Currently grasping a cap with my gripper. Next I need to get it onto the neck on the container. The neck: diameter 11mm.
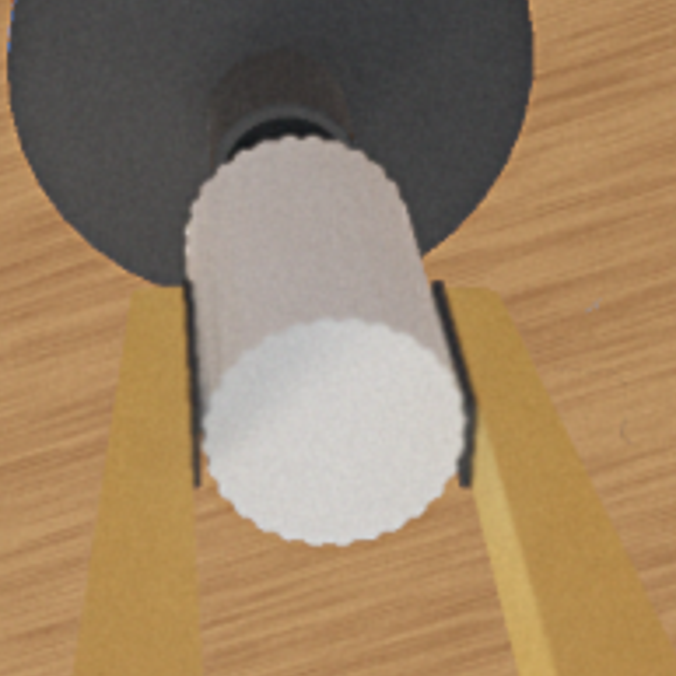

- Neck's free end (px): (285, 172)
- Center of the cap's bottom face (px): (297, 239)
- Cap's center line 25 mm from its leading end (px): (330, 417)
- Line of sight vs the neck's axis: 24 deg
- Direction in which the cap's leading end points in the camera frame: [0.01, -0.43, 0.90]
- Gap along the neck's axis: 13 mm
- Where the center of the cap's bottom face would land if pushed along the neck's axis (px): (284, 163)
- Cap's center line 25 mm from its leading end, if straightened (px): (326, 417)
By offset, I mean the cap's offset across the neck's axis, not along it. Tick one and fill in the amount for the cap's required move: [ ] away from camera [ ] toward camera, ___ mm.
Away from camera, 1 mm
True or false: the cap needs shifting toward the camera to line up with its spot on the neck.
False
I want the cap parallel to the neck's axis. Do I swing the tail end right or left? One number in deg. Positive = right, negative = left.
-1
